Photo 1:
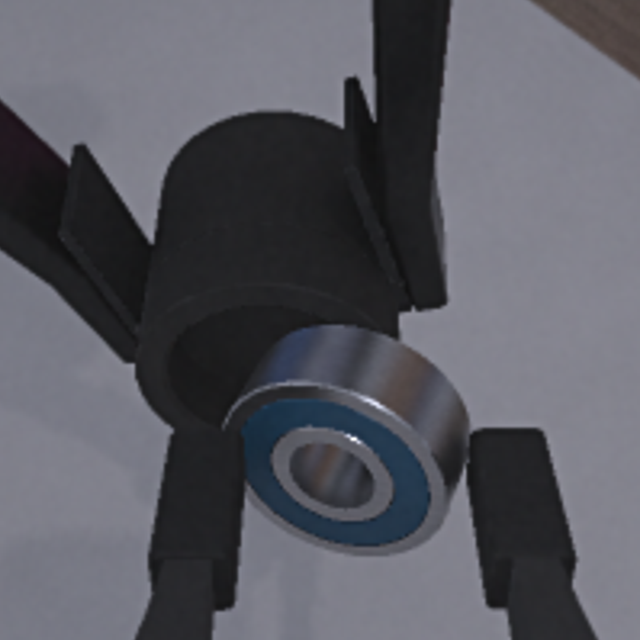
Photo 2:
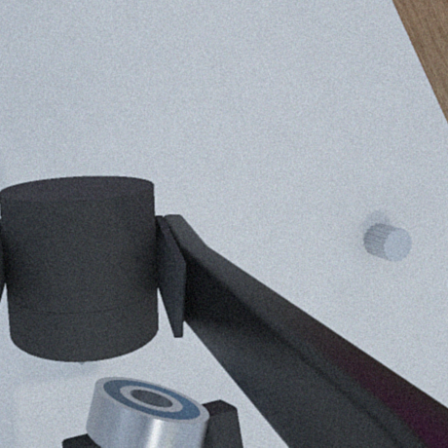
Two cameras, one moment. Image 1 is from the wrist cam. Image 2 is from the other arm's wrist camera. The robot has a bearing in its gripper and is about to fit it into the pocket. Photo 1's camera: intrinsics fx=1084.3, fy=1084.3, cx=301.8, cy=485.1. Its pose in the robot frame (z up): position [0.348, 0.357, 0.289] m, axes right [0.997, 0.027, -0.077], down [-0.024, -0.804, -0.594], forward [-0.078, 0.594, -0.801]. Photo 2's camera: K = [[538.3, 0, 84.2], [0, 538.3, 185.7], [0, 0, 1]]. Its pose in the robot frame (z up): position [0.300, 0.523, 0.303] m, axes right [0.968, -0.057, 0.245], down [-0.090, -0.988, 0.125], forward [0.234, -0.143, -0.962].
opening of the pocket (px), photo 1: [267, 381]
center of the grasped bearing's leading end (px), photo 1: [359, 417]
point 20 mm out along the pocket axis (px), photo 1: [261, 490]
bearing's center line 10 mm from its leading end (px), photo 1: [334, 470]
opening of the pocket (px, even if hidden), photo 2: [84, 327]
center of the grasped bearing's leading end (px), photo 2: [151, 398]
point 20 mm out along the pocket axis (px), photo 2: [88, 396]
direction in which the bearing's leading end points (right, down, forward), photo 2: [0.22, -0.97, 0.05]
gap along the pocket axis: 0.0169 m
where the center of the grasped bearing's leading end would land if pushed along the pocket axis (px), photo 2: [148, 336]
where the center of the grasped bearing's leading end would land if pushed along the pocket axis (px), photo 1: [359, 323]
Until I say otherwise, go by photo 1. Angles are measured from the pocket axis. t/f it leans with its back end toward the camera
true
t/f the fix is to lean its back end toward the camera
false
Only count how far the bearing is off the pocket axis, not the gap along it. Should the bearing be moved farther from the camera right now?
Yes
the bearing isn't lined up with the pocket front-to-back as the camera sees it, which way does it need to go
back, away from the camera
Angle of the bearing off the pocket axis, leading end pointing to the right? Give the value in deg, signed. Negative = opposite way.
+19.0
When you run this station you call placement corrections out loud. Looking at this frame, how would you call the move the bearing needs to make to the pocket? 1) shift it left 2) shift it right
1
